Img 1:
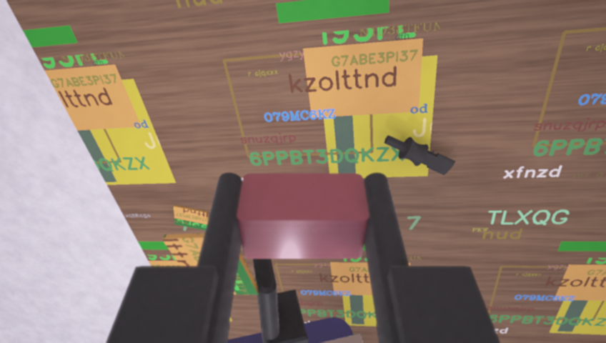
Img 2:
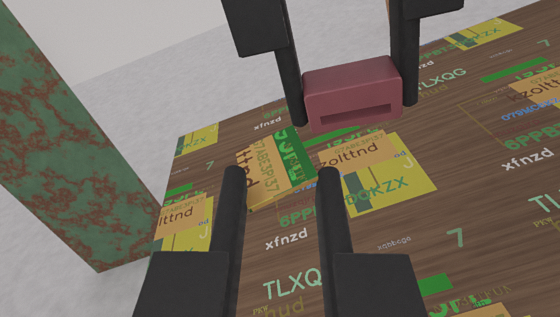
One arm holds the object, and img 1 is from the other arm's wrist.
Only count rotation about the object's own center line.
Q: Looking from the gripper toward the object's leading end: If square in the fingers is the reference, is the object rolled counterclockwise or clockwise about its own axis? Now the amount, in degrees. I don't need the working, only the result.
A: counterclockwise, 23.0°
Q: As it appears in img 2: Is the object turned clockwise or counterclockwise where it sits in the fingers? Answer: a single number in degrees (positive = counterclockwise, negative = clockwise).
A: 23.0
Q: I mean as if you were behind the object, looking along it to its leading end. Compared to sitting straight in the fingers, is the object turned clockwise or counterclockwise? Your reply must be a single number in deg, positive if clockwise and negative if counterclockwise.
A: -23.0
